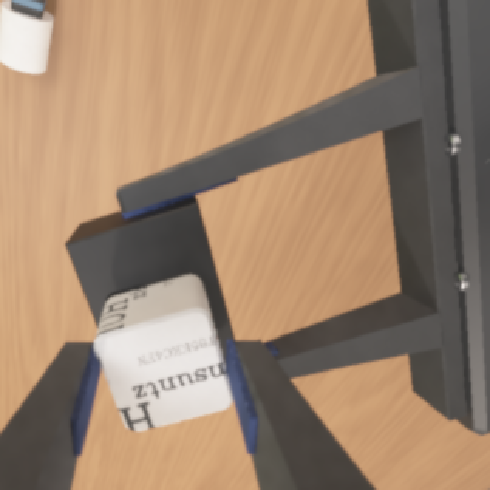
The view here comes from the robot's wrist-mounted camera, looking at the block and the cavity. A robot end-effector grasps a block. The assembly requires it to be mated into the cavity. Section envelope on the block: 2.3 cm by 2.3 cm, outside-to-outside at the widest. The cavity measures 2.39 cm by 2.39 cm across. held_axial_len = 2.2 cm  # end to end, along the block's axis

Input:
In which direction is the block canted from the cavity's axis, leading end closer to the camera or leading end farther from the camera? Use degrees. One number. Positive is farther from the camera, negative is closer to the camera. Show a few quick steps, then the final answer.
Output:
If it were straight, the block would be seen about 23° from end-on
It's seen about 23° from end-on
Its tail end leans 23 - 23 = 0°
Answer: 0
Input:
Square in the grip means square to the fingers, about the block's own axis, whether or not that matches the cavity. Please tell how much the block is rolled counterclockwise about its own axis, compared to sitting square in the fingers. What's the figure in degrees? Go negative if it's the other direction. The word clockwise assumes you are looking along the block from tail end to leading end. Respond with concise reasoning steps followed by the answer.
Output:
Across its leading end, its midline runs from [121, 342] to [208, 317]
Square in the fingers, that would run from [118, 330] to [210, 329]
So it's rolled about 16° counterclockwise
Answer: 16
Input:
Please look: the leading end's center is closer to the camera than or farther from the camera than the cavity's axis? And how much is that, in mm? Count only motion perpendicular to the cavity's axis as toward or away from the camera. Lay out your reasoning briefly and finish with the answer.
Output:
Leading end at [164, 329], cavity at [163, 327]
Gap along the axis ≈ 3.8 mm
Pushed straight in, it lands at [164, 323]
Its miss has a component of 3.4 px closer to the camera
Scale that way ≈ 3.81 px/mm
Offset = 3.4 / 3.81 = 0.9 mm
Answer: closer, 0.9 mm
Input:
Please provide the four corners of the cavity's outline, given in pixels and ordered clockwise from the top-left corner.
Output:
[100, 296], [198, 267], [223, 356], [132, 381]
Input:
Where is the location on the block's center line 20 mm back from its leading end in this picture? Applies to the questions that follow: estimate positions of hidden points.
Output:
[165, 369]
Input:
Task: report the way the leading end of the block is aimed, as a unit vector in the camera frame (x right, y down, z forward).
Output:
[0.00, -0.41, 0.91]
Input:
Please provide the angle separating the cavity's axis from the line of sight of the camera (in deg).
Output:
23°
